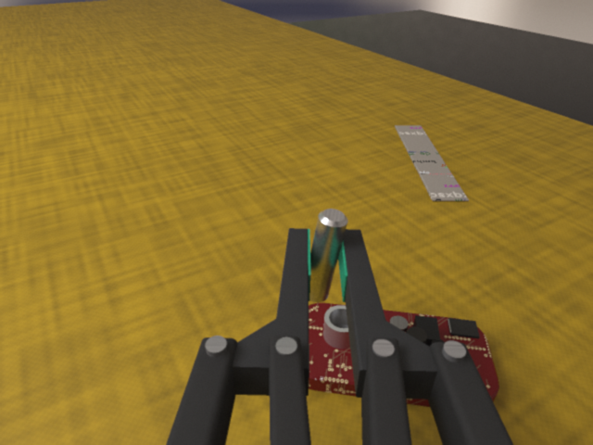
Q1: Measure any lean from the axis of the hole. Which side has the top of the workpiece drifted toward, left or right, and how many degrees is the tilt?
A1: Right, 8°
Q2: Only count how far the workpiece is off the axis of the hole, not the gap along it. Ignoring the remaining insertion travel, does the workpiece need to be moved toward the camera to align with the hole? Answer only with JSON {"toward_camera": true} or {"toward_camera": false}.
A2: {"toward_camera": false}
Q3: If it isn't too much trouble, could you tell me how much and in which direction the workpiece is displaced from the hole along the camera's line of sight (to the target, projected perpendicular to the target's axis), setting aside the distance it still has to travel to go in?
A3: 9.2 mm toward the camera
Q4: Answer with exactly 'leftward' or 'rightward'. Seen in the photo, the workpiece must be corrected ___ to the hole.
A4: rightward
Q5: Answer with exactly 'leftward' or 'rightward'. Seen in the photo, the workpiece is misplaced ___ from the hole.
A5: leftward
